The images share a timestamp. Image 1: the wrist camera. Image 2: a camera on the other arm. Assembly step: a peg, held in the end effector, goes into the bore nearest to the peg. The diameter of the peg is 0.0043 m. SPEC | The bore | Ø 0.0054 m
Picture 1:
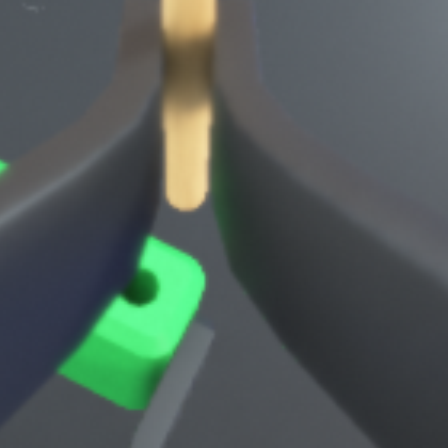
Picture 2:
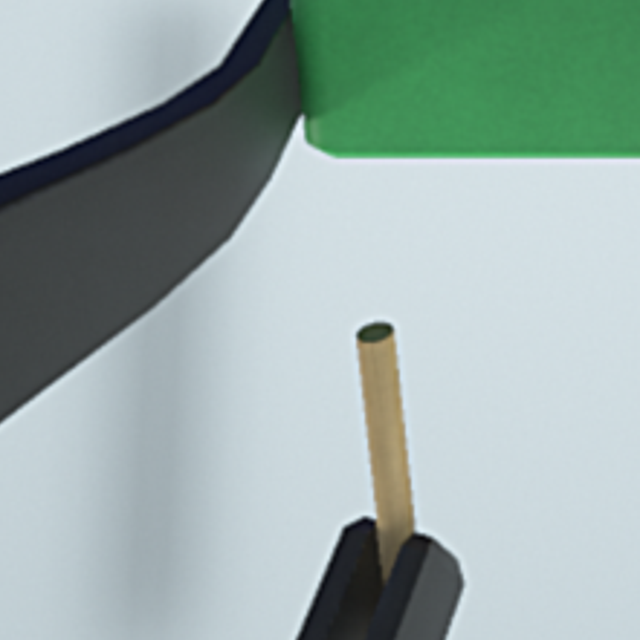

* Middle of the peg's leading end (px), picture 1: (186, 191)
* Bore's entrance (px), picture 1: (138, 286)
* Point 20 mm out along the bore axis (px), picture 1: (157, 208)
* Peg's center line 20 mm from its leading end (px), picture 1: (187, 109)
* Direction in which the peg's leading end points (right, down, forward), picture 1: [-0.01, 0.58, 0.81]
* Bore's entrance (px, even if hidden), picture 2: (385, 130)
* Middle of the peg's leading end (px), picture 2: (375, 332)
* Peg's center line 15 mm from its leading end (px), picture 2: (388, 452)
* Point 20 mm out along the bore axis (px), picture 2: (396, 290)
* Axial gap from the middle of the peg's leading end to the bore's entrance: 25.9 mm
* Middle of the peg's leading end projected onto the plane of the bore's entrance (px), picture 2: (359, 129)
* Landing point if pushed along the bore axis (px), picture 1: (158, 294)
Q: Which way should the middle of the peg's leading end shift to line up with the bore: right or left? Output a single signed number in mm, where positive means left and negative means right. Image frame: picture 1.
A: 2.7
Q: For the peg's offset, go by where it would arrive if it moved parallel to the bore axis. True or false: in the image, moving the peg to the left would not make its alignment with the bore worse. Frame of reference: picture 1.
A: True
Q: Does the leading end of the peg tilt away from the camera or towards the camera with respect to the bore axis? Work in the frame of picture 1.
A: Away
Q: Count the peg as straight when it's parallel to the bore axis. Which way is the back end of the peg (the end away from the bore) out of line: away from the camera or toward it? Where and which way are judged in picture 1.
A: Toward it
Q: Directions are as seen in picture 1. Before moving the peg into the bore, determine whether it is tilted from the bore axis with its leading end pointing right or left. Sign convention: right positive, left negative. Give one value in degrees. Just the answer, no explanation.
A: 5.8
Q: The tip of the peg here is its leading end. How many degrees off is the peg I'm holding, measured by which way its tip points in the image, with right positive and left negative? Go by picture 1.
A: 5.8°
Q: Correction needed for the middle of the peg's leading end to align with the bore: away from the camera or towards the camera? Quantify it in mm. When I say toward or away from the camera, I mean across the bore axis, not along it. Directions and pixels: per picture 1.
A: 0.4 mm away
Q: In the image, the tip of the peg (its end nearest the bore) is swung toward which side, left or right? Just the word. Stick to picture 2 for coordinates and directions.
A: left
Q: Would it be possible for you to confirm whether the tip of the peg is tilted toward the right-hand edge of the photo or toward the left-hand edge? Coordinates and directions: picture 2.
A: It is tilted toward the left-hand edge.
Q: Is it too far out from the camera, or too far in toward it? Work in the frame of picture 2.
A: Too far out from the camera, 0.8 mm.
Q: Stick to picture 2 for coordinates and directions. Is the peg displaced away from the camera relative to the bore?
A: Yes
